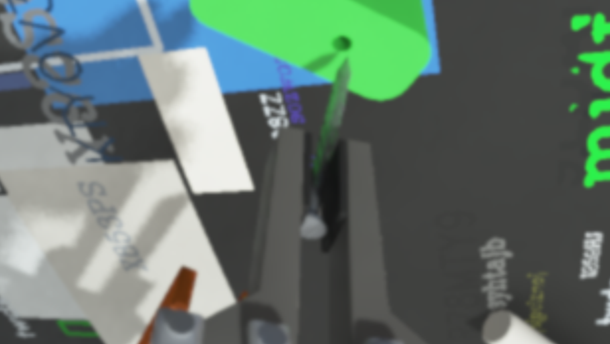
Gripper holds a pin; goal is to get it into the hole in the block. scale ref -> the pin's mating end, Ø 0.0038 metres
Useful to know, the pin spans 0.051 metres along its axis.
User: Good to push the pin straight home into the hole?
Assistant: Not yet. Swing the pin's tail end 11° right and 4° towards the camera, pivoting on its leading end. Shift the pin 1.4 mm left and 0.7 mm towards the camera. Then slide it straight in.

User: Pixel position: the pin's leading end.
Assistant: (347, 57)

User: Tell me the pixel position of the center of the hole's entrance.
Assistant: (341, 44)

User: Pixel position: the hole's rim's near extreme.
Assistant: (341, 36)

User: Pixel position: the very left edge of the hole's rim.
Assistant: (331, 44)

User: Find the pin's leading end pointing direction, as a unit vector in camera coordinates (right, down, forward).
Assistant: [0.18, -0.70, 0.69]

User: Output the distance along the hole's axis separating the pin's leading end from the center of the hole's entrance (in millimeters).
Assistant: 4.4 mm

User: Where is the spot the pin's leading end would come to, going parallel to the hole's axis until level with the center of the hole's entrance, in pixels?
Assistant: (347, 46)
